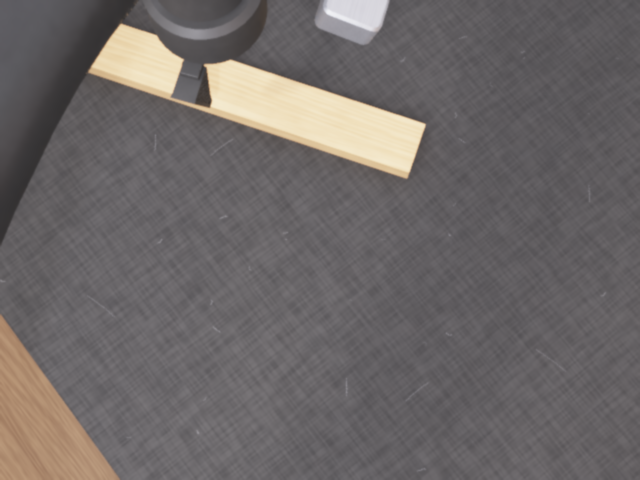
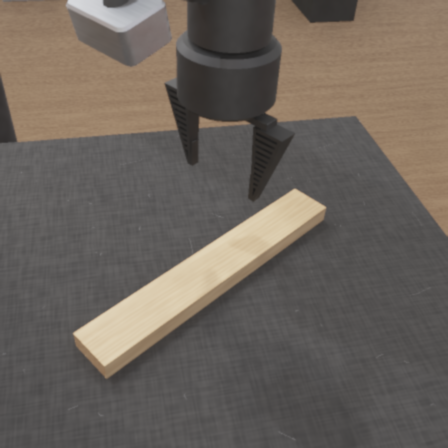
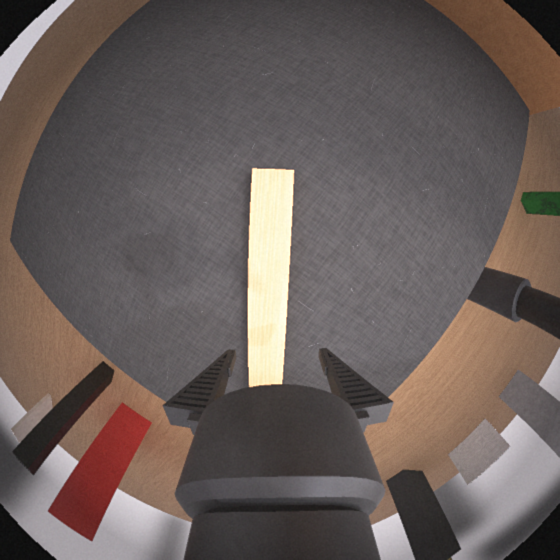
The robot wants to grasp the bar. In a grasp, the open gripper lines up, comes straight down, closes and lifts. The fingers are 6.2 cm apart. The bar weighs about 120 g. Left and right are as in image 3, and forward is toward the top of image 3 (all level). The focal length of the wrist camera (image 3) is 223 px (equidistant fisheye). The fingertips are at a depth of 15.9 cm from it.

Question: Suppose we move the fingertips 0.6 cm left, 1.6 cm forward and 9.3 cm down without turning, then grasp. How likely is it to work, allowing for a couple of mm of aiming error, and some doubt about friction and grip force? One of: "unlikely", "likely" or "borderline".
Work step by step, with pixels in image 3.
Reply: Open fingertips: [243, 296] and [298, 295]
Their height above the table: 0.5 cm
Way in: clear.
The fingers overlap it by 1.2 cm from their tips.
Width at the pads: 4.1 cm
Once gripped, the pads press on it head-on.
Weight: about 120 g
Center of mass: [267, 299], 0.3 cm horizontally from the middle of where it's gripped
The pads can hold that.
Answer: likely

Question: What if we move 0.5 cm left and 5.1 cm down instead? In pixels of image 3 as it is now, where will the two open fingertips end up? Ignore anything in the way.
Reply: [239, 325] and [304, 325]

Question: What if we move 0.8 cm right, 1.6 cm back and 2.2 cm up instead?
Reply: [244, 388] and [332, 385]
